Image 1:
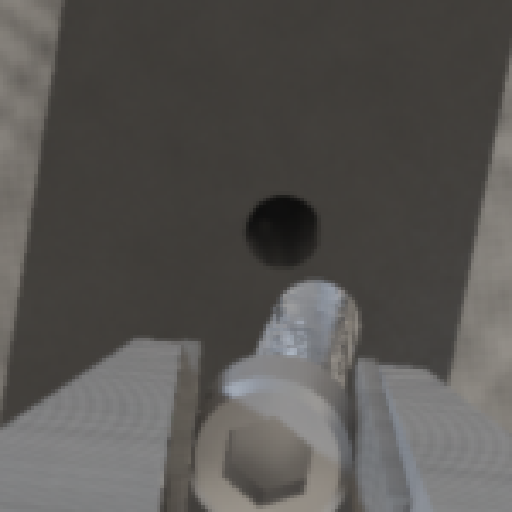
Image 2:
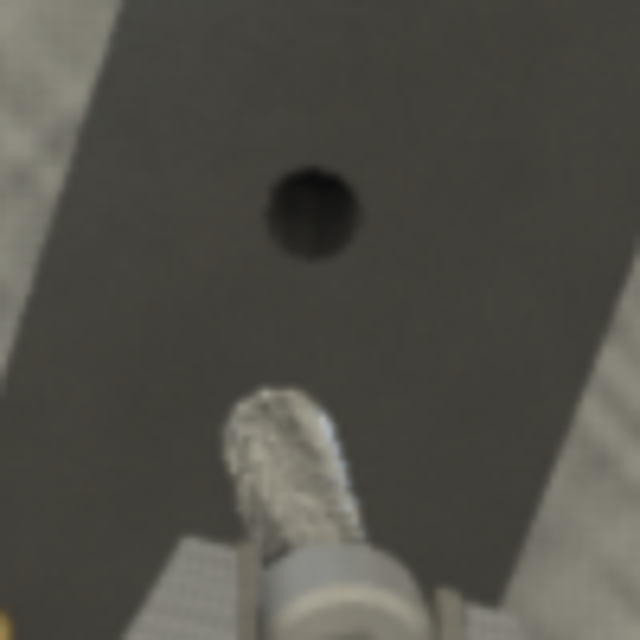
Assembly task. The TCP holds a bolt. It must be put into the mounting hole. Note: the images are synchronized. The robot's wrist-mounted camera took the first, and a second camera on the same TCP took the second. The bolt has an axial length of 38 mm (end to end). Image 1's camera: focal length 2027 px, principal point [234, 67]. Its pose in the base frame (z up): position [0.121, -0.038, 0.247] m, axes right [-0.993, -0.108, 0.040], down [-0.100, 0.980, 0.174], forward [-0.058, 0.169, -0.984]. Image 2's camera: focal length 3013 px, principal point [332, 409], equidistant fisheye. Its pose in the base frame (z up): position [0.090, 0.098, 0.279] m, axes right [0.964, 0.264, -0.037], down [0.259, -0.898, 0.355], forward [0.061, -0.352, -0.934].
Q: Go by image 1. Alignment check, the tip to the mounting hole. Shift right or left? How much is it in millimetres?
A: 0.2 mm left
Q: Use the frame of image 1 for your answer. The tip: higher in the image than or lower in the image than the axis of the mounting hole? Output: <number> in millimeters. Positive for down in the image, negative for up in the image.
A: -3.4
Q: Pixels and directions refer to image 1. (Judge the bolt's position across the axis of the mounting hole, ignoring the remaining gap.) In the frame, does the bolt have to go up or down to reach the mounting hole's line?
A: It has to go down in the frame.
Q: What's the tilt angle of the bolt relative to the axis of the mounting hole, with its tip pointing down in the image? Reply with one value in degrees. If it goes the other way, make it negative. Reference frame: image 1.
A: 1
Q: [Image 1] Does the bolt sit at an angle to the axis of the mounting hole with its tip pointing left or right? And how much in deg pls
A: 10° right
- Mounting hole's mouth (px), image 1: [283, 231]
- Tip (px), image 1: [316, 321]
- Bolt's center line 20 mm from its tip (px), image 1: [293, 387]
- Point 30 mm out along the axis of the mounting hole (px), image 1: [302, 308]
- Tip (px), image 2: [276, 435]
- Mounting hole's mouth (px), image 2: [312, 214]
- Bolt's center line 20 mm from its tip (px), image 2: [310, 552]
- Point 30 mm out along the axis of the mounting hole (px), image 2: [296, 325]
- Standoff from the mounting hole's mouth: 45.4 mm
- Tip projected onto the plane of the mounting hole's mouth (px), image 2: [304, 250]
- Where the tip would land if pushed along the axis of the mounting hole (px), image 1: [284, 202]
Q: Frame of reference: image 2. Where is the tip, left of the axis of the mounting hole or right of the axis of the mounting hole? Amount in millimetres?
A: 0.2 mm left
